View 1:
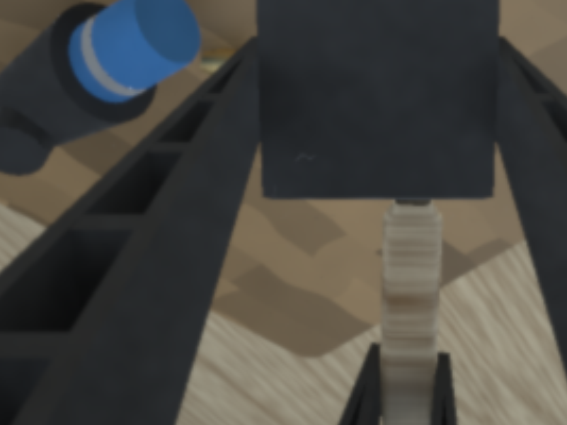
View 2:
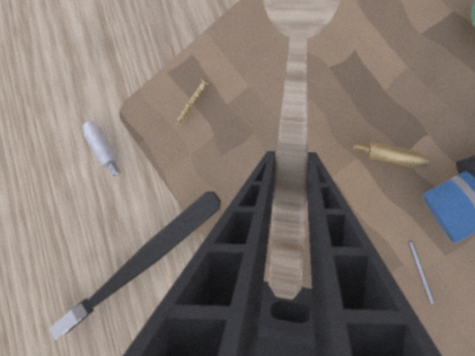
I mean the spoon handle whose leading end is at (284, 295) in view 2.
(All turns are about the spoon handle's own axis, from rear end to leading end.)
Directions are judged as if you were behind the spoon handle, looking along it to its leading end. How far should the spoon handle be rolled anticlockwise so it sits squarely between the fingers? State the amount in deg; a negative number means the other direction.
9
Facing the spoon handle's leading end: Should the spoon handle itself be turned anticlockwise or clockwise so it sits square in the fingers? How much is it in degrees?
Clockwise, 9°
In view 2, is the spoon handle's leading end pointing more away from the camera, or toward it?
Away
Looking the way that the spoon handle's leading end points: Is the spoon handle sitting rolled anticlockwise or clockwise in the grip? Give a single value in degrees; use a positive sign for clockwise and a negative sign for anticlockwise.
9
